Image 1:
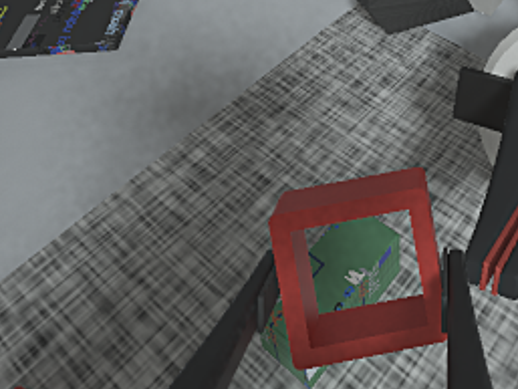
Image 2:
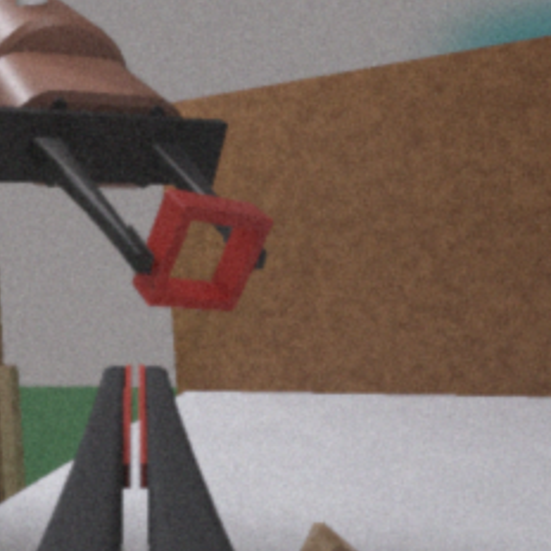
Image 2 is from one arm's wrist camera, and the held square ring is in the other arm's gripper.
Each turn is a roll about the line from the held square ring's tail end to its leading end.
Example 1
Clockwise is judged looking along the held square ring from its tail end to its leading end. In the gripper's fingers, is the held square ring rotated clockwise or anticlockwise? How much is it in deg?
Anticlockwise, 10 degrees
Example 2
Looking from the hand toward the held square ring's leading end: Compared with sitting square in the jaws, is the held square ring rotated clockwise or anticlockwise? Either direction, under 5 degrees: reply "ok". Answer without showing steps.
Anticlockwise
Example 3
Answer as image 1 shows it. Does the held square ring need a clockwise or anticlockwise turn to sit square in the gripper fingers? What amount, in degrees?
Clockwise, 10 degrees
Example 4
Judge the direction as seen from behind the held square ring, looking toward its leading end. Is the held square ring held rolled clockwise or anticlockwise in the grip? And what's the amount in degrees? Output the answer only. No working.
Anticlockwise, 10 degrees
